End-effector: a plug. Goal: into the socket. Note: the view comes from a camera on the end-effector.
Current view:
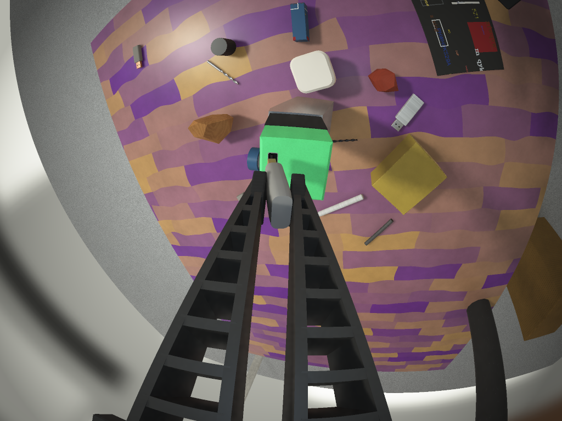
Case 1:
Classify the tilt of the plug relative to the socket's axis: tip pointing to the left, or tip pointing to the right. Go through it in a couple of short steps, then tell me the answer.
Tip at (271, 168)
30 mm back along its center line: (277, 195)
If it were straight, that would be at (265, 195)
The difference has a component of 11.9 px to the right
At about 2.18 px/mm, that's 11.9 / 2.18 = 5.5 mm
Its tail end leans asin(5.5 / 30) = 11° that way, so its tip points to the left
Answer: left
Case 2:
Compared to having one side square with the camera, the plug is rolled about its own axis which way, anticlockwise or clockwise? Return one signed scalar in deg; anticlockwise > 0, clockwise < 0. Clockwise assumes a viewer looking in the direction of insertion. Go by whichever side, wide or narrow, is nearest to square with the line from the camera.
-14
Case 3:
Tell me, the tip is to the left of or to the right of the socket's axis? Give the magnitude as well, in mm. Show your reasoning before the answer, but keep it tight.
Tip at (271, 168), socket at (272, 163)
Gap along the axis ≈ 7.1 mm
Pushed straight in, it lands at (272, 163)
Its miss has a component of 0.4 px to the left
Scale that way ≈ 1.68 px/mm
Offset = 0.4 / 1.68 = 0.2 mm
Answer: 0.2 mm left
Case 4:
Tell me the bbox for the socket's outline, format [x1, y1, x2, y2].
[267, 152, 277, 172]
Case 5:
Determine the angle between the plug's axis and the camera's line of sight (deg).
26
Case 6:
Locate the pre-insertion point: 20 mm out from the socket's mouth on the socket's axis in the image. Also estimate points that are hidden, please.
(269, 178)
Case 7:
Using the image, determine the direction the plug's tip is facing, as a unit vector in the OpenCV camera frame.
[-0.12, -0.59, 0.80]
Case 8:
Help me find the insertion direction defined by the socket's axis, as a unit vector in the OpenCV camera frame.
[0.06, -0.59, 0.81]
